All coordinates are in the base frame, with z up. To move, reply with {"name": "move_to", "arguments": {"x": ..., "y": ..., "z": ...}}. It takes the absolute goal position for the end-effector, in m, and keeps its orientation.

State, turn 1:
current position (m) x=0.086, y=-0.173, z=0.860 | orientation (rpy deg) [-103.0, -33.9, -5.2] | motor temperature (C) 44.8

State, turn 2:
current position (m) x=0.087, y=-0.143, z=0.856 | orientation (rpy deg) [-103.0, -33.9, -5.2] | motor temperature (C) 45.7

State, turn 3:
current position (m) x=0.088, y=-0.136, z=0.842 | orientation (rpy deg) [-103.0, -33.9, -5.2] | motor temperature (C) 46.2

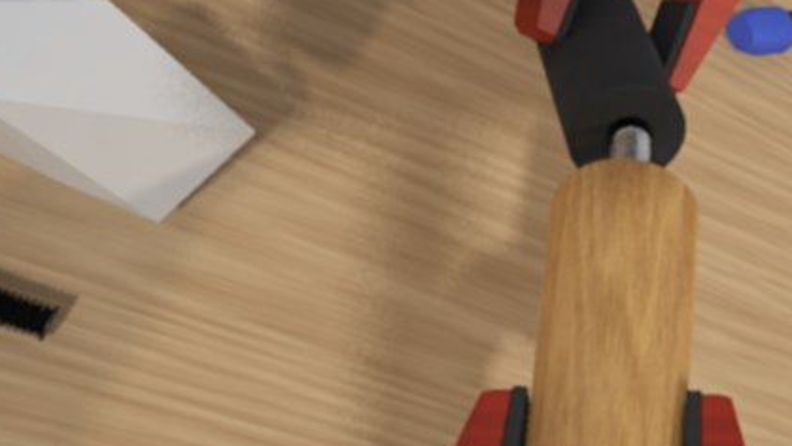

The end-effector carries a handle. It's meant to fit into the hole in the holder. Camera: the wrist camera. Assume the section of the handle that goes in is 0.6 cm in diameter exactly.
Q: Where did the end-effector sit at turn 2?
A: x=0.087, y=-0.143, z=0.856
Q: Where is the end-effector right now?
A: x=0.088, y=-0.136, z=0.842
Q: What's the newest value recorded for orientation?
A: [-103.0, -33.9, -5.2]
